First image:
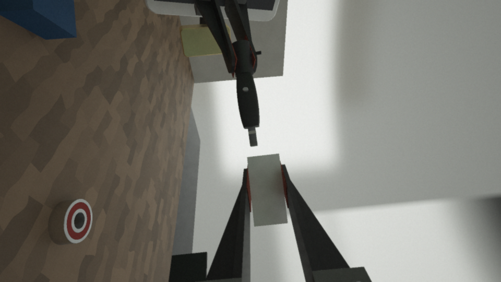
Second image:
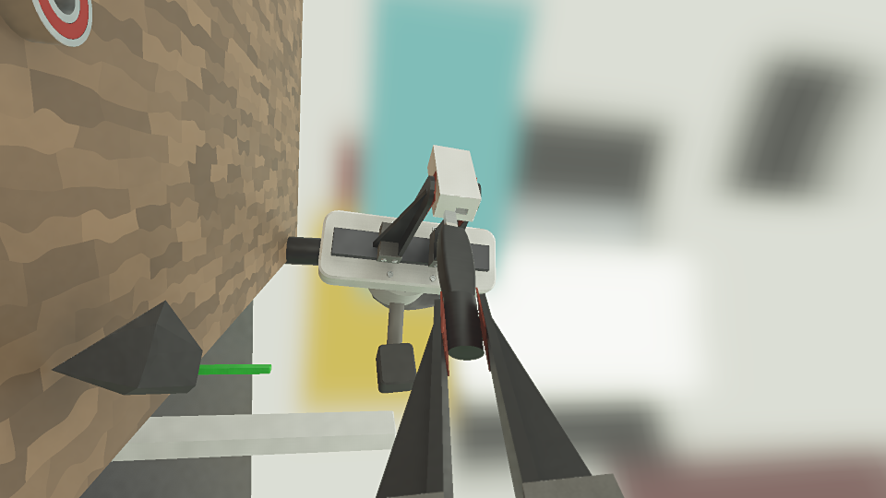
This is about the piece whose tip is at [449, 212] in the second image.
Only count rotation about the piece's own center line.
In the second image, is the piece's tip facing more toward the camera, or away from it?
Away
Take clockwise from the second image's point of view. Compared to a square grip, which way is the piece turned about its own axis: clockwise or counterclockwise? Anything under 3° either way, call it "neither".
Clockwise
